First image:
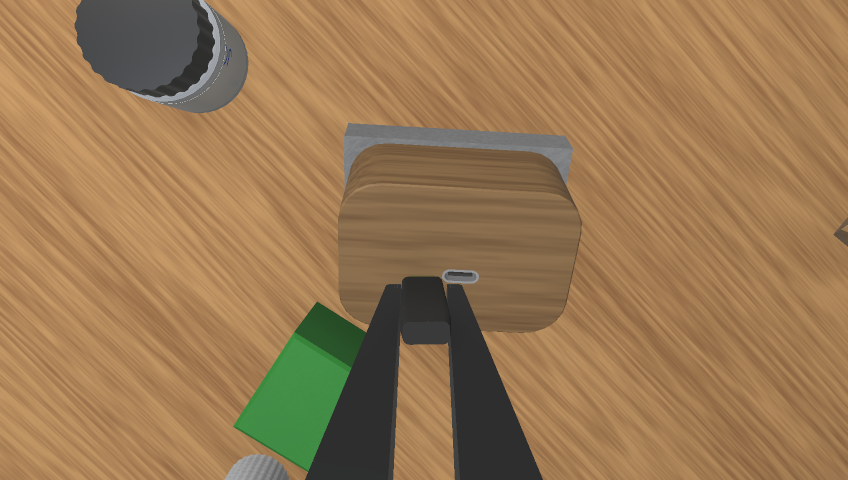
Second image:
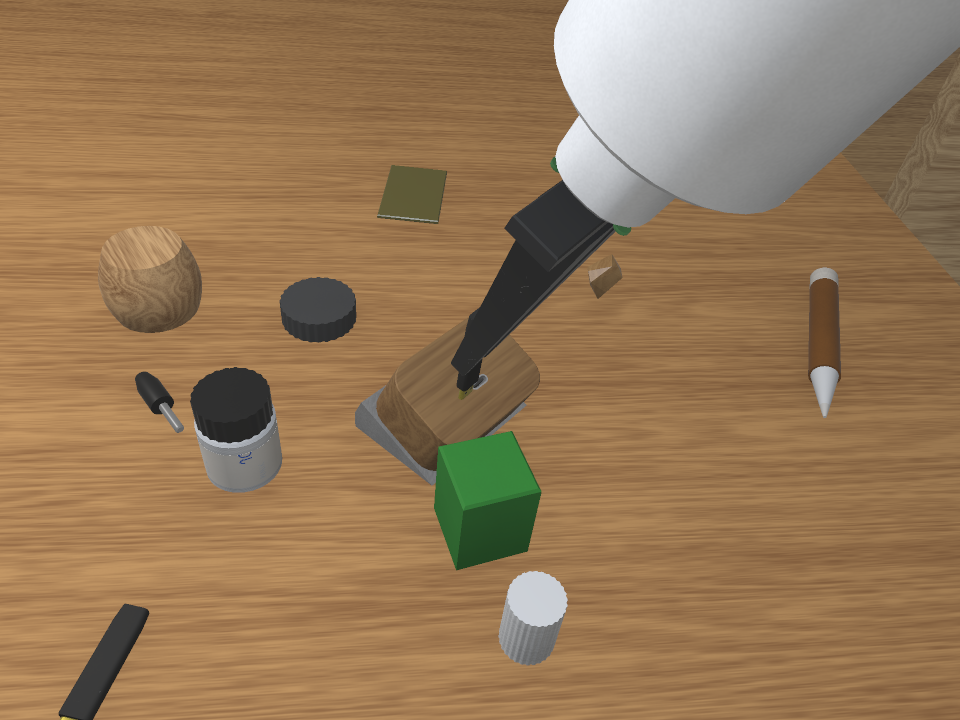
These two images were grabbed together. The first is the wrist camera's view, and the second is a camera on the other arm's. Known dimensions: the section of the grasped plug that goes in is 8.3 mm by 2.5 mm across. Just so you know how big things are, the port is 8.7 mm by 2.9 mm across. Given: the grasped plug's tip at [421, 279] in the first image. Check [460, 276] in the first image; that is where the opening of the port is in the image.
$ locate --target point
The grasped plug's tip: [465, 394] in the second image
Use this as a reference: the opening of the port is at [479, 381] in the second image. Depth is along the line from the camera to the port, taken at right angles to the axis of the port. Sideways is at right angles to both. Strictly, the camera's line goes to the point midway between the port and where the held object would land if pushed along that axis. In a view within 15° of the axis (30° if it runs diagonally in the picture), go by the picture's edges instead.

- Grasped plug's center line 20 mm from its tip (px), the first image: [423, 298]
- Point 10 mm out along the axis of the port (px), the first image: [462, 297]
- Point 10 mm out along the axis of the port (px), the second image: [488, 371]
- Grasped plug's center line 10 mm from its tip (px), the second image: [468, 378]
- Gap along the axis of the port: 1.5 mm
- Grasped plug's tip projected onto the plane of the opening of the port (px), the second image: [464, 395]
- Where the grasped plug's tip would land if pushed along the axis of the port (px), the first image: [421, 276]
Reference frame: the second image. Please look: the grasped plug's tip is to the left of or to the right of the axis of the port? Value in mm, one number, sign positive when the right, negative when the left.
-1.0
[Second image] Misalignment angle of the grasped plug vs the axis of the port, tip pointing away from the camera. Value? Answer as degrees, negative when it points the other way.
-3.5
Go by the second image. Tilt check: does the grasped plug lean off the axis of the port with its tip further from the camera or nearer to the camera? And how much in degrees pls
3.5° nearer
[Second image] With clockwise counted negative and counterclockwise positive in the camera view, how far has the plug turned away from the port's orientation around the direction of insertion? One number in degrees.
+3.5°
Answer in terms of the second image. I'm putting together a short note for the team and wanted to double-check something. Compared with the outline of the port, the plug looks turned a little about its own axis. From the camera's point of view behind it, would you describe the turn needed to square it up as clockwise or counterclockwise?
Clockwise
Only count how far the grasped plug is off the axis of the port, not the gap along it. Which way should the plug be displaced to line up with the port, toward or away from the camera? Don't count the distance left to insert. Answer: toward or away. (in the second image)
away
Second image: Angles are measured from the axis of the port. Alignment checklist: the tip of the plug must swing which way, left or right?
left
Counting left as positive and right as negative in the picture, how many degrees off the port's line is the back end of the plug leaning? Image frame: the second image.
19.9°
